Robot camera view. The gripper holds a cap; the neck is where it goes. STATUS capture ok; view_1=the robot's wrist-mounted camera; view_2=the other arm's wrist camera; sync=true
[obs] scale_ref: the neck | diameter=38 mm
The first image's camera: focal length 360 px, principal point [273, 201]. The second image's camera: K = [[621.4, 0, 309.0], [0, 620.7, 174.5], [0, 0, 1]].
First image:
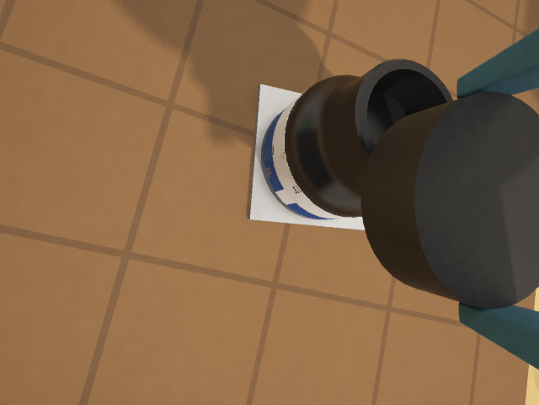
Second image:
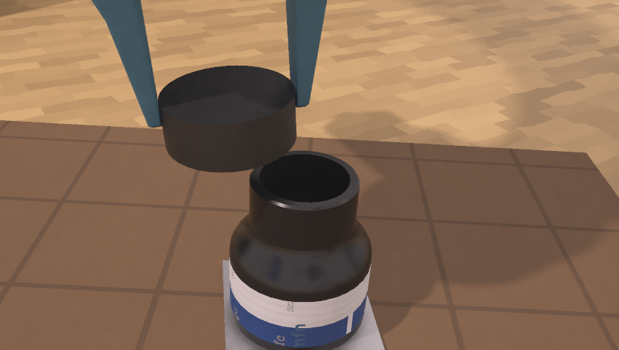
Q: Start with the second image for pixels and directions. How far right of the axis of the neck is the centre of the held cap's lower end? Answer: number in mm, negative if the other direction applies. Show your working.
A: Leading end at [231, 137], neck at [305, 176]
Gap along the axis ≈ 13.4 mm
Pushed straight on, it lands at [232, 172]
Its miss has a component of 72.9 px left
Scale that way ≈ 2.93 px/mm
Offset = 72.9 / 2.93 = 24.9 mm
Answer: -24.9

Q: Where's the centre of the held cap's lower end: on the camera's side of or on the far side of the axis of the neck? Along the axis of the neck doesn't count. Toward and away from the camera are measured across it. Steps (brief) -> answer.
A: The second image: leading end at [231, 137], neck at [305, 176]
The first image: leading end at [435, 200], neck at [412, 121]
Let g be the gap along the axis, d the offset away from the second image's camera, and s the offset to the right in the second image
s ≈ -24.9 mm
In the second image it looks 11.5 mm out along the axis: 0.85 g + 0.53 d + 0.04 s = 11.5
In the first image it looks -1.4 mm out along the axis: 0.71 g - 0.59 d + 0.39 s = -1.4
Solving: g = 13.4 mm, d = 2.1 mm
Answer: Far side

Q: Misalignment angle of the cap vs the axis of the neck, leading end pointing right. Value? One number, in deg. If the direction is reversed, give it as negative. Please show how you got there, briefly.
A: Leading end at [231, 137]
10 mm back along its center line: [228, 110]
If it were straight, that would be at [231, 110]
The difference has a component of 2.4 px left
At about 3.13 px/mm, that's 2.4 / 3.13 = 0.8 mm
Its back end leans asin(0.8 / 10) = 5° that way, so its leading end points right
Answer: 5
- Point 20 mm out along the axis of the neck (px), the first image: [473, 97]
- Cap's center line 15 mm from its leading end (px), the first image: [493, 200]
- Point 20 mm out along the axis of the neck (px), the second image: [308, 124]
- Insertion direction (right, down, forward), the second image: [-0.05, 0.85, 0.53]
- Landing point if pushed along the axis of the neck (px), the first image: [397, 204]

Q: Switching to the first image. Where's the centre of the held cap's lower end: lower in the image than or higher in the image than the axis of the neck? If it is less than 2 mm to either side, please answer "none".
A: Lower

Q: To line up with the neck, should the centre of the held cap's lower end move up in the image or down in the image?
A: Up
